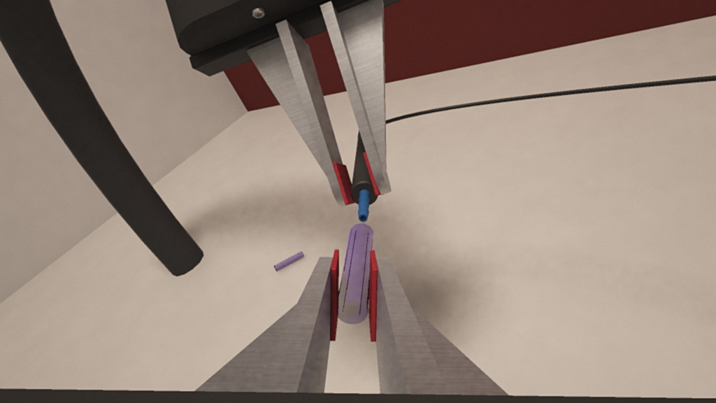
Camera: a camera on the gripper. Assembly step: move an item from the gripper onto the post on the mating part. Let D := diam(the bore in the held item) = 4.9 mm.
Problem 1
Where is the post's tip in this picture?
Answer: (363, 218)
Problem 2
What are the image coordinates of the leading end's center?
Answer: (361, 233)
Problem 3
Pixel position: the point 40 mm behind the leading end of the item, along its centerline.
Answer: (351, 308)
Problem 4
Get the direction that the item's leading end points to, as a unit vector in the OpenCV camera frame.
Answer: [0.08, -0.45, 0.89]
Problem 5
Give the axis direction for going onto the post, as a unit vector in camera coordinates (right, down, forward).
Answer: [0.04, -0.45, 0.89]
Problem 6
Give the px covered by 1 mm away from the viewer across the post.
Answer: 2.3
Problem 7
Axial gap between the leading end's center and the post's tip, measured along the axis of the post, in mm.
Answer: 8.4 mm
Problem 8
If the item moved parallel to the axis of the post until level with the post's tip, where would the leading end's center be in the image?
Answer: (362, 222)
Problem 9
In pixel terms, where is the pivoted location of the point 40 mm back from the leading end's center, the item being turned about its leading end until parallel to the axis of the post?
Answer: (357, 308)
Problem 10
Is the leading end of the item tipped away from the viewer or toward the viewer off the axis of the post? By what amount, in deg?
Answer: 0°
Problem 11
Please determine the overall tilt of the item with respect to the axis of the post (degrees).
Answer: 2°
